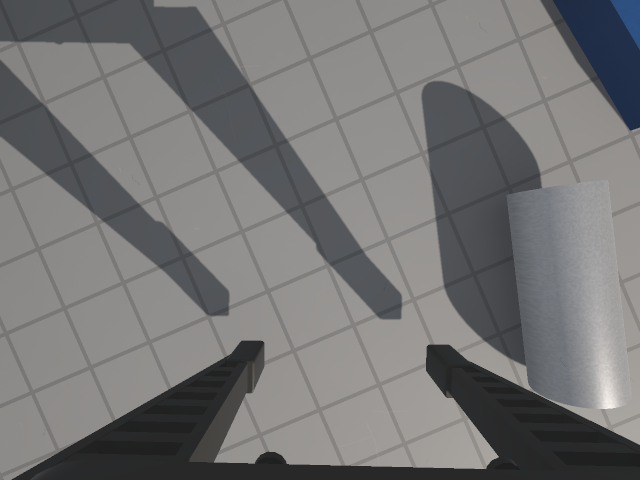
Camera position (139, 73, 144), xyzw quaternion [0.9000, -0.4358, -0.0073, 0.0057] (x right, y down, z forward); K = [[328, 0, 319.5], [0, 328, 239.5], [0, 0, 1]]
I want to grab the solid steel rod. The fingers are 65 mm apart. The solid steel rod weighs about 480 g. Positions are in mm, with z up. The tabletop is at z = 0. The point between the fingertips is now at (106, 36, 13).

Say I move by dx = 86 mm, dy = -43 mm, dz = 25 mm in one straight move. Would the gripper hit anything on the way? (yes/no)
yes

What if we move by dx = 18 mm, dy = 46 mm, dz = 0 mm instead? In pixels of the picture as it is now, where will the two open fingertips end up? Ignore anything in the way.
(203, 249) and (364, 252)

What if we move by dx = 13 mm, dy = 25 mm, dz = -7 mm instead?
(240, 289) and (394, 292)

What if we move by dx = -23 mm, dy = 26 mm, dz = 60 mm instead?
(60, 463) and (352, 470)
